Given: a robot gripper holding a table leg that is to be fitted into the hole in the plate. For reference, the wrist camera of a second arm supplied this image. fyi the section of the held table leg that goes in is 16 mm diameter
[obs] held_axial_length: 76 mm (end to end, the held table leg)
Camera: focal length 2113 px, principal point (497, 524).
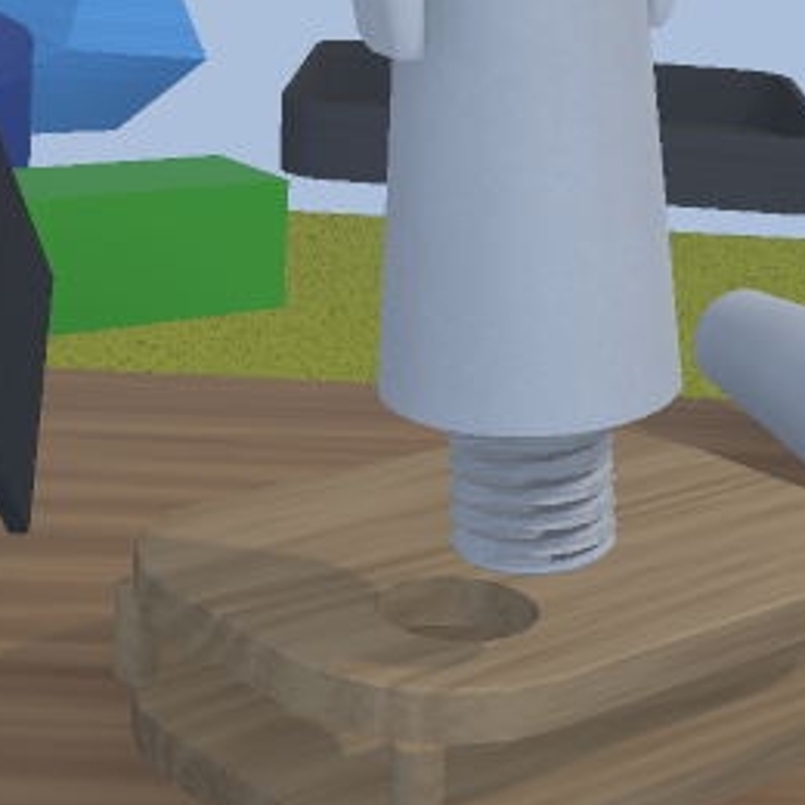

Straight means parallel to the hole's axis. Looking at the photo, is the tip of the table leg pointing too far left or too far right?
It's pointing too far right.

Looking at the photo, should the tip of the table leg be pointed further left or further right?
It should be pointed further left.

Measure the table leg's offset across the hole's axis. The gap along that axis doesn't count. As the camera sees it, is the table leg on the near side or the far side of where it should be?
the near side

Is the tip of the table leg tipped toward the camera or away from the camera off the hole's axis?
Away

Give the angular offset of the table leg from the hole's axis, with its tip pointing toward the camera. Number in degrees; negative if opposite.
-3

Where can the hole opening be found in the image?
(456, 607)

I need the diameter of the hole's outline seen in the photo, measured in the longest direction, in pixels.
166 px

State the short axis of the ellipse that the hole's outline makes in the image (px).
64 px

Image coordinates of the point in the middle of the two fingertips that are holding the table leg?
(519, 37)

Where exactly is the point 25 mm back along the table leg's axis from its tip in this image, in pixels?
(527, 289)

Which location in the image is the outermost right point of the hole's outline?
(539, 614)

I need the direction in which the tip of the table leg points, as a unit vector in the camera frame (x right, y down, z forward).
[0.03, 0.92, 0.40]

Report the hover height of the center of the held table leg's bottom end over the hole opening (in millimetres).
12.0 mm

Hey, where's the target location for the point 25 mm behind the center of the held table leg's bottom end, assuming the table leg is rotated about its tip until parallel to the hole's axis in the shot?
(555, 286)

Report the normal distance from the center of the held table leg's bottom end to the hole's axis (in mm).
13.5 mm
